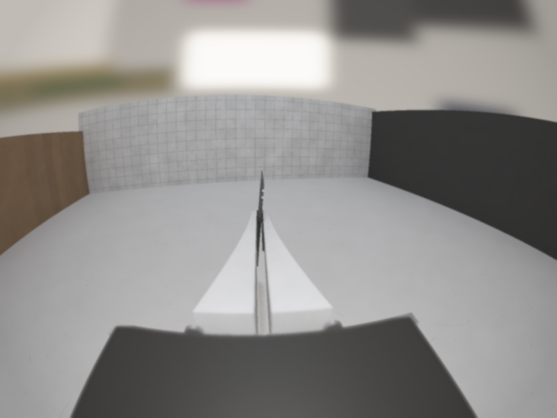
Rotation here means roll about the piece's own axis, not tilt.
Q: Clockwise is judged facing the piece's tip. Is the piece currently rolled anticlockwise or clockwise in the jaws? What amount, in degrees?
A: 5.2° anticlockwise
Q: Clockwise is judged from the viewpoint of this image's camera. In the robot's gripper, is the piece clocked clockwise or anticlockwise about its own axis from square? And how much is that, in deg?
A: 5.2° clockwise
